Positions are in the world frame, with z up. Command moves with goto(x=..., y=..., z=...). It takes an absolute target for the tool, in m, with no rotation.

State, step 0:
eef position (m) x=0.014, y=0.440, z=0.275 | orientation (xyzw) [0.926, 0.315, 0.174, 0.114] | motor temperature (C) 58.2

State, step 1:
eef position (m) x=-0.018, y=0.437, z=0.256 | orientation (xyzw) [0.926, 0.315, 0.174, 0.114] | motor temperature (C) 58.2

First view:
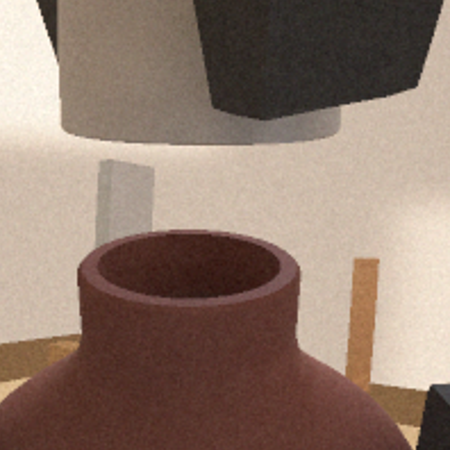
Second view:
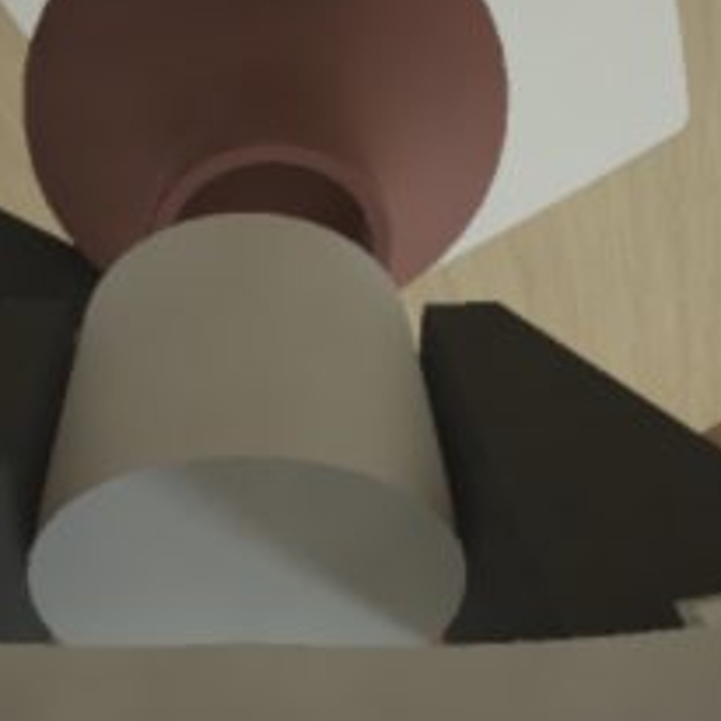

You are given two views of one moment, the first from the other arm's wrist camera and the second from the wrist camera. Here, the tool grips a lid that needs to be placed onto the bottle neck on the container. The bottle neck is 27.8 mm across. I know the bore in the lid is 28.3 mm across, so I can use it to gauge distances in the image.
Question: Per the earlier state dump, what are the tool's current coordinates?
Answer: x=-0.018, y=0.437, z=0.256
